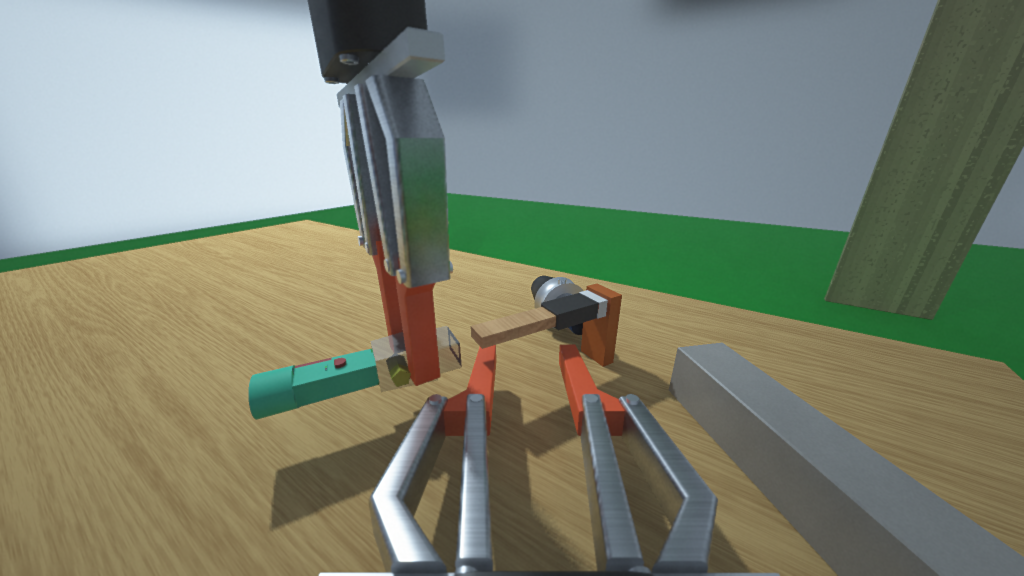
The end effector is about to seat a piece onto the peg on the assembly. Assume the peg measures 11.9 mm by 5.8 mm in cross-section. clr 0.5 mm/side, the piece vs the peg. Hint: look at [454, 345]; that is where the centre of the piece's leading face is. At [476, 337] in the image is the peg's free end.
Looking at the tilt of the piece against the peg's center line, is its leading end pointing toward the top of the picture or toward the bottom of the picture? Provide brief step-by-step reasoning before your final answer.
Leading end at [454, 345]
50 mm back along its center line: [338, 375]
If it were straight, that would be at [338, 379]
The difference has a component of 4.0 px toward the top of the picture
At about 2.46 px/mm, that's 4.0 / 2.46 = 1.6 mm
Its tail end leans asin(1.6 / 50) = 2° that way, so its leading end points toward the bottom of the picture
=> down
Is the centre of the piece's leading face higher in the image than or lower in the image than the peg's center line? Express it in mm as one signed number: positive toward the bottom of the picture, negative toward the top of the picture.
+1.1
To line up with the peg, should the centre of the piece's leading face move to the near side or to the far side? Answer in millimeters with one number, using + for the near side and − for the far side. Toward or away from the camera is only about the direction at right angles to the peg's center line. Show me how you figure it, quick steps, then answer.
Leading end at [454, 345], peg at [476, 337]
Gap along the axis ≈ 6.8 mm
Pushed straight on, it lands at [467, 342]
Its miss has a component of 9.7 px to the far side
Scale that way ≈ 0.72 px/mm
Offset = 9.7 / 0.72 = 13.5 mm
=> +13.5
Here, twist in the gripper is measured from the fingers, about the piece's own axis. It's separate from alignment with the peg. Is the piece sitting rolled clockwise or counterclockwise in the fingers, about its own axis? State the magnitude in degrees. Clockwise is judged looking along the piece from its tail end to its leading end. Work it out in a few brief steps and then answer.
Across its leading end, its midline runs from [453, 333] to [455, 358]
Square in the fingers, that would run from [453, 333] to [455, 358]
So it's rolled about 0°
=> 0 degrees
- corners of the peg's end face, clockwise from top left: [470, 325], [481, 337], [482, 348], [471, 336]
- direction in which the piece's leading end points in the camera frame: [0.89, -0.18, 0.41]
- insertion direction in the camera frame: [0.86, -0.19, 0.46]
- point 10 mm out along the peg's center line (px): [455, 343]
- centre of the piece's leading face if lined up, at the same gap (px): [462, 341]
